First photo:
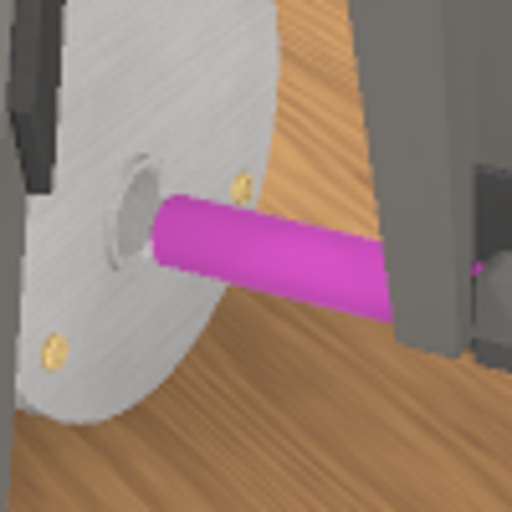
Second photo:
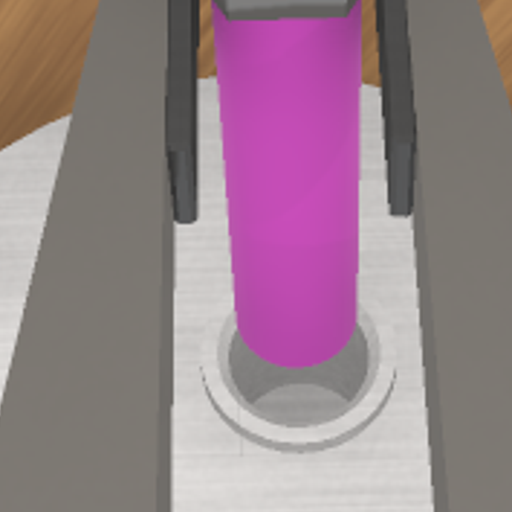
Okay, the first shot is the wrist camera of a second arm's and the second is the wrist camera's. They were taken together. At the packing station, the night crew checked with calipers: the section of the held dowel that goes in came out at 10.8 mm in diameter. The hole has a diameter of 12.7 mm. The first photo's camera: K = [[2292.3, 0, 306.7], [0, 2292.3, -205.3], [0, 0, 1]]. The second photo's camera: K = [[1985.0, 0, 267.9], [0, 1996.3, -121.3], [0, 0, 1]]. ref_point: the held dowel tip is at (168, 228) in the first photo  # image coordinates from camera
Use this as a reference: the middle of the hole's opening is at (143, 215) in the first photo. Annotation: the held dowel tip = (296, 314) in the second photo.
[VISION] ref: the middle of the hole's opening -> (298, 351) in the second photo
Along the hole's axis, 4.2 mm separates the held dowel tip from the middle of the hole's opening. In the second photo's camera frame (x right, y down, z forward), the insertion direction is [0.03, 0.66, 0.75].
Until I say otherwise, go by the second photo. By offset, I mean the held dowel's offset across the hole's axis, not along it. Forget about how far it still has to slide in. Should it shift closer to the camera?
Yes
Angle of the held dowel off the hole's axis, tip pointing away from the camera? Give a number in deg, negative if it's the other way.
0
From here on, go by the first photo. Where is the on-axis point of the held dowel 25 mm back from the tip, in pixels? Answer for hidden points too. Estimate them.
(317, 265)
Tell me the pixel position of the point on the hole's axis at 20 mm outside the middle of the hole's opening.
(261, 244)
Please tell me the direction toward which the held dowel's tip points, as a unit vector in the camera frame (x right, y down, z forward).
[-0.88, -0.12, 0.46]
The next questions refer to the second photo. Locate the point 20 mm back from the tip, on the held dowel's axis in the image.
(292, 190)
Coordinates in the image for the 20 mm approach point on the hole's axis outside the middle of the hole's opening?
(295, 232)
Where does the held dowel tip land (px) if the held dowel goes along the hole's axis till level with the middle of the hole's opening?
(297, 337)
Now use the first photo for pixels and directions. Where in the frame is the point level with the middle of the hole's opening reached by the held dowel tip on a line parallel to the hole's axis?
(144, 223)
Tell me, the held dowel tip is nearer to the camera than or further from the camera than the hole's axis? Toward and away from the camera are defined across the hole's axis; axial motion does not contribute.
Further
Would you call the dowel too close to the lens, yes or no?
No
